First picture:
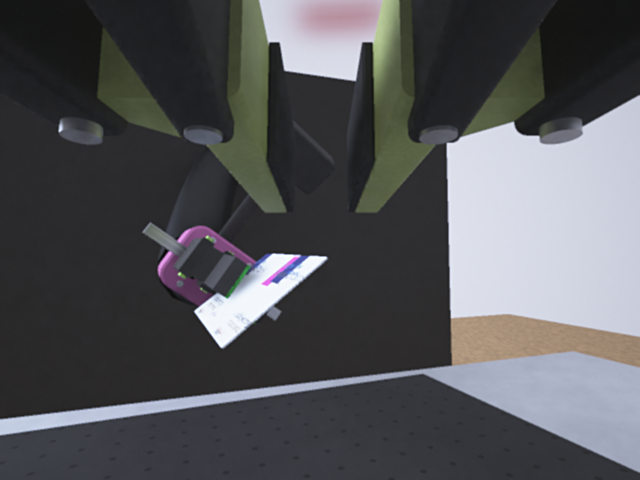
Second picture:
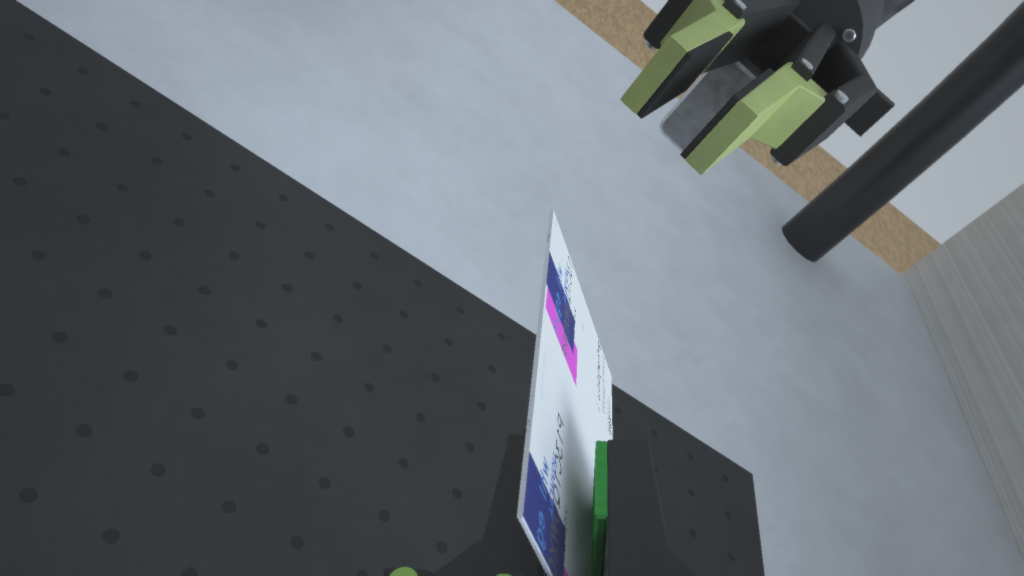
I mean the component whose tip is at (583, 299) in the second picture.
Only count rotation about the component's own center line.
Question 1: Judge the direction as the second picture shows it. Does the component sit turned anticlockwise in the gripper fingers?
yes
